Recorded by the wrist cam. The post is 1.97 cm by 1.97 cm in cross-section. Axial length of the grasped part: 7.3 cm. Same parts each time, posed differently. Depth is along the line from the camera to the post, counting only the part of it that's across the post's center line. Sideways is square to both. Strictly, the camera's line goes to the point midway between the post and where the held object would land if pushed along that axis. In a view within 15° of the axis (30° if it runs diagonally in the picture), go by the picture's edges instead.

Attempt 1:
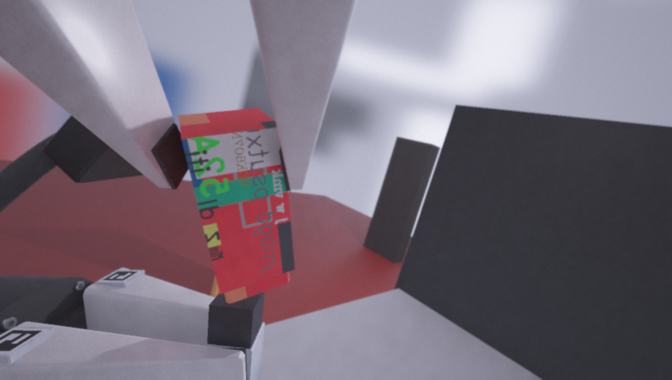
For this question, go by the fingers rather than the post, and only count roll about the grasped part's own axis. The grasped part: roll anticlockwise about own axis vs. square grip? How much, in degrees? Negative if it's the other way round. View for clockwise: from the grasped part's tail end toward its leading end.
29

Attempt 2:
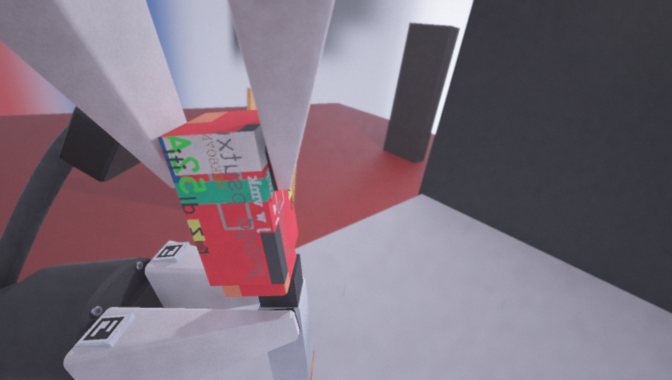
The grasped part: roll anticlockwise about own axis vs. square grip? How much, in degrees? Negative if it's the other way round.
0

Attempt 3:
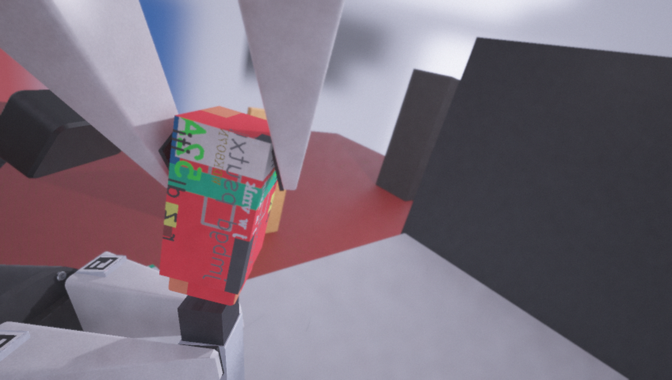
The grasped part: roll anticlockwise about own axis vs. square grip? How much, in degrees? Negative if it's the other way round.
0

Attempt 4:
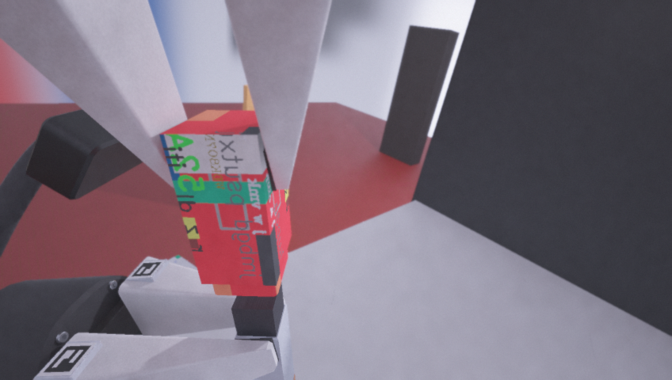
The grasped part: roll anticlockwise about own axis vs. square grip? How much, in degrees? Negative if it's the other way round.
0

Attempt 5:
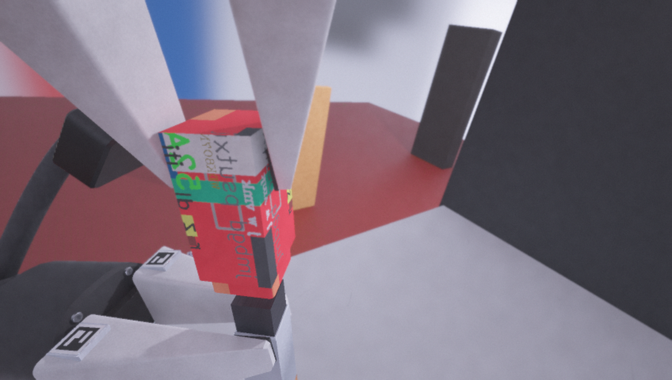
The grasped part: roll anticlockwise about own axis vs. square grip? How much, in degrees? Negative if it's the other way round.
-6

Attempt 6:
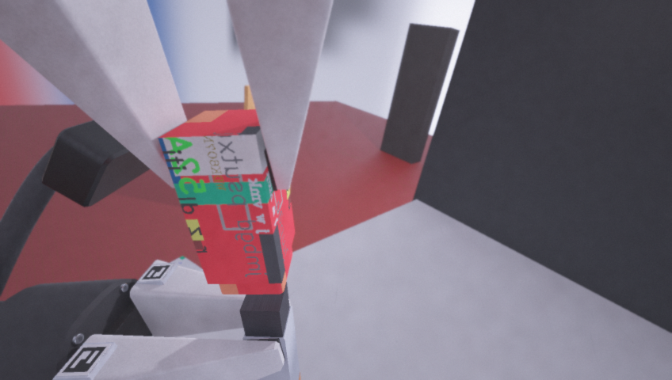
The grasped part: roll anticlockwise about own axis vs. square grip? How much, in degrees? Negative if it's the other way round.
1
